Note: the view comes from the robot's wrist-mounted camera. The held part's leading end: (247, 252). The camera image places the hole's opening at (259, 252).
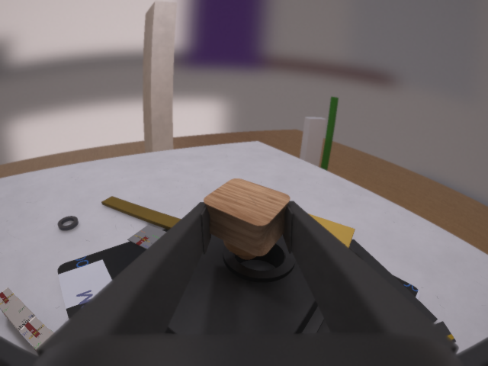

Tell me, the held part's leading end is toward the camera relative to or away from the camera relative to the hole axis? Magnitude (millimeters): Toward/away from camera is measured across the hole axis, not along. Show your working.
Lower end at (247, 252), hole at (259, 252)
Gap along the axis ≈ 2.2 mm
Pushed straight in, it lands at (247, 255)
Its miss has a component of 3.7 px toward the camera
Scale that way ≈ 0.94 px/mm
Offset = 3.7 / 0.94 = 3.9 mm
So: Toward, 3.9 mm
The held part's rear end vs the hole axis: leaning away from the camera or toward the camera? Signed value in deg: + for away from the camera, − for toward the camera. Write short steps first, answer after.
If it were straight, the held part would be seen about 51° from end-on
It's seen about 43° from end-on
Its rear end leans 51 - 43 = 8° toward the camera, so its lower end points away from the camera
So: -8
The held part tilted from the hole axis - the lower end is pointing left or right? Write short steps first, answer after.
Lower end at (247, 252)
30 mm back along its center line: (247, 216)
If it were straight, that would be at (251, 213)
The difference has a component of 3.5 px left
At about 1.71 px/mm, that's 3.5 / 1.71 = 2.0 mm
Its rear end leans asin(2.0 / 30) = 4° that way, so its lower end points right
So: Right
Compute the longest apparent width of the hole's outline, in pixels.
50 px
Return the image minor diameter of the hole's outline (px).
31 px
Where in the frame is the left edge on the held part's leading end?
(237, 251)
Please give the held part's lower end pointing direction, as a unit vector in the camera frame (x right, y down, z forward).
[0.03, 0.86, 0.52]
